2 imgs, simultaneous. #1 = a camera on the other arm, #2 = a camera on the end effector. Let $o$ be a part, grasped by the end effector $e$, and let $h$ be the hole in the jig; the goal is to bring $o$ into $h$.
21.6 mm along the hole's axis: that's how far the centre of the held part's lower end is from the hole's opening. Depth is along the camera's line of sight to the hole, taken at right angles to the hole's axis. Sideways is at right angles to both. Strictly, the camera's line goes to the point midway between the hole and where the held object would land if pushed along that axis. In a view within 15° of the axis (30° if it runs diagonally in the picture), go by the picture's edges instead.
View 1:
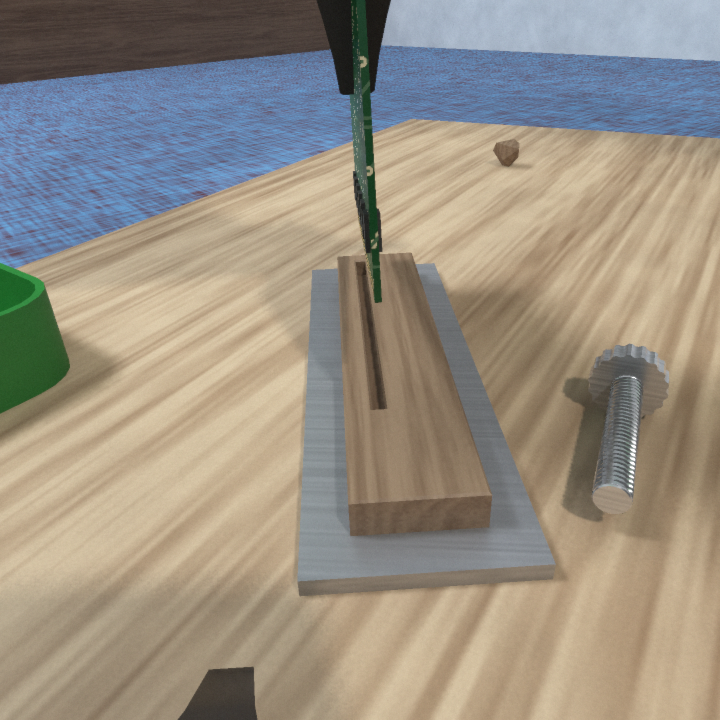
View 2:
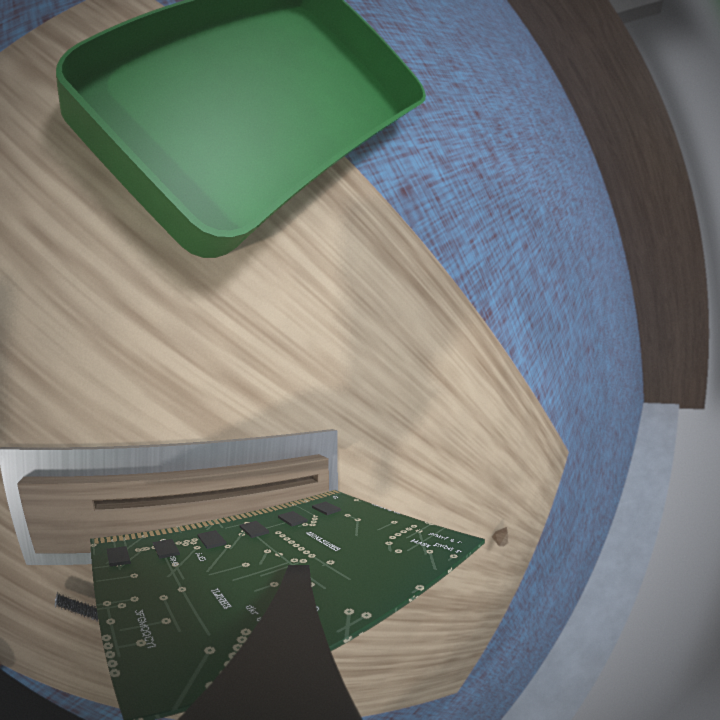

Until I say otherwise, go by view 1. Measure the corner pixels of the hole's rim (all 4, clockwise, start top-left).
(355, 261), (365, 260), (387, 406), (372, 407)
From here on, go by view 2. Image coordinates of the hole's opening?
(213, 495)
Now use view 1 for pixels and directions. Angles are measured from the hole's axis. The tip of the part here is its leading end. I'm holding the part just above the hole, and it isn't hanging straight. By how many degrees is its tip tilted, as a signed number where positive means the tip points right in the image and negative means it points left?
2°
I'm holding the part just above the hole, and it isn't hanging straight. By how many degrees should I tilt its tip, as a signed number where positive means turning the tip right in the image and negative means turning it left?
-2°
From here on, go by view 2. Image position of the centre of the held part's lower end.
(227, 518)
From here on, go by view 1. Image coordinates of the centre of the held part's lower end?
(367, 251)
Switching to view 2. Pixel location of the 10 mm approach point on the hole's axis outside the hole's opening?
(219, 505)
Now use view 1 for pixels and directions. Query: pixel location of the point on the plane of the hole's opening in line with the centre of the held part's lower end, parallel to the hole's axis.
(369, 318)
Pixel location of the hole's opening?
(368, 318)
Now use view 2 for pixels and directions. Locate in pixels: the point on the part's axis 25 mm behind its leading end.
(261, 549)
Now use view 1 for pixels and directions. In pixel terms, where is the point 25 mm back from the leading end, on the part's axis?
(361, 161)
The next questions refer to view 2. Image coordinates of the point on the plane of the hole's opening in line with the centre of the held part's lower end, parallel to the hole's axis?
(212, 496)
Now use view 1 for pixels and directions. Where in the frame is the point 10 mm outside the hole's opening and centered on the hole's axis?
(367, 288)
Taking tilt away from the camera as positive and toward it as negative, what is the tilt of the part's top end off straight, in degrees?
+7°
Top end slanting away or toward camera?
away
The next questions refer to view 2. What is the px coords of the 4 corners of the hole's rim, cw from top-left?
(94, 501), (317, 475), (317, 482), (96, 510)
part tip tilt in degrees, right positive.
-7
